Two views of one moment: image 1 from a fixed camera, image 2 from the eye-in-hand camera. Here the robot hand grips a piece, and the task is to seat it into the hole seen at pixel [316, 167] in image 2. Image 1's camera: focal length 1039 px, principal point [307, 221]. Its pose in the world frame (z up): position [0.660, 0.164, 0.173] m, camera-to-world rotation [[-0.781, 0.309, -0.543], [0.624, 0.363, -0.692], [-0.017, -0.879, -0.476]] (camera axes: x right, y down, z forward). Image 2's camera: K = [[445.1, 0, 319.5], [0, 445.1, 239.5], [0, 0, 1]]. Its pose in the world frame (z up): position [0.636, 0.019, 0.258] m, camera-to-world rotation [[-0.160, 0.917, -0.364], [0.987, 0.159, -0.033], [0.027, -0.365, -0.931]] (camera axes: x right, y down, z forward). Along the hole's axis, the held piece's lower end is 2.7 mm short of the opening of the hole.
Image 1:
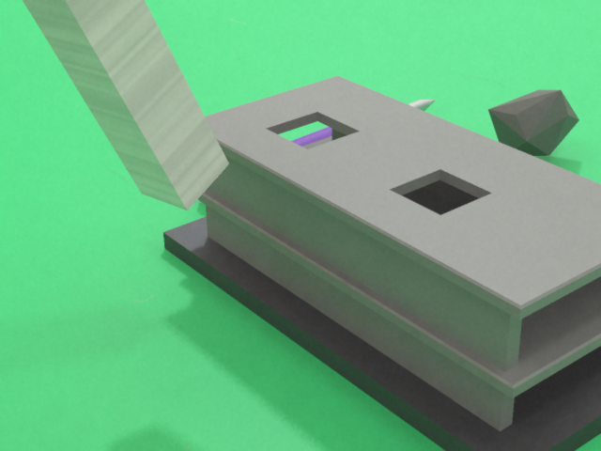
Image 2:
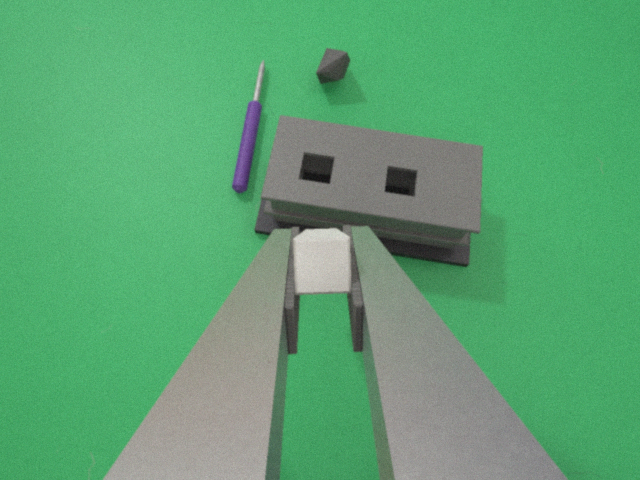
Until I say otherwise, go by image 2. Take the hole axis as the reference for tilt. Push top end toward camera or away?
away
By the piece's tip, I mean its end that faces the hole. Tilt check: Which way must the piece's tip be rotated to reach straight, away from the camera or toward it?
The tip must be rotated 24.2° toward the camera.
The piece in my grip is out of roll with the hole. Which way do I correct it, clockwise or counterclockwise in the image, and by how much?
Clockwise, by 11.5°.
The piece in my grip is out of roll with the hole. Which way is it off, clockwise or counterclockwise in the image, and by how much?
Counterclockwise, by 11.5°.
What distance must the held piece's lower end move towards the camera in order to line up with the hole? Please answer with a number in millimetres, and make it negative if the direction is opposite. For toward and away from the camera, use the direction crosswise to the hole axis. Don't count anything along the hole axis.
-37.2
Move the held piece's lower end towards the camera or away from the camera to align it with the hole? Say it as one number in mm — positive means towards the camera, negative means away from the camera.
-37.2
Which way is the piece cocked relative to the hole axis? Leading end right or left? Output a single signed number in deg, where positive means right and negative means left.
0.3
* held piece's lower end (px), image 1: [186, 181]
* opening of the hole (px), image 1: [312, 129]
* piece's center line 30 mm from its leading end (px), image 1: [115, 56]
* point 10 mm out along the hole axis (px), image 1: [311, 85]
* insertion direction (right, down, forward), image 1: [0.02, 0.88, 0.48]
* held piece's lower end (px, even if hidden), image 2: [321, 244]
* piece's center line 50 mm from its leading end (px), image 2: [322, 253]
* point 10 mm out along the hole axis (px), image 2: [317, 155]
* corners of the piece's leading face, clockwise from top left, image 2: [307, 230], [334, 229], [335, 257], [308, 258]
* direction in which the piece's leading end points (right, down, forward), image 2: [0.00, -0.05, 1.00]
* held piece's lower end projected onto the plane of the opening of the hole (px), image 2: [321, 246]
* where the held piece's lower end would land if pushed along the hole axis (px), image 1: [187, 193]
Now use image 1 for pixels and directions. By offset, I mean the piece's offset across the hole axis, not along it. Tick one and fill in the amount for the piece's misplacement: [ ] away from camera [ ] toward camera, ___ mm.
Toward camera, 27.5 mm
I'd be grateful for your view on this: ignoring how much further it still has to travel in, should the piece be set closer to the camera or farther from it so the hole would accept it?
farther
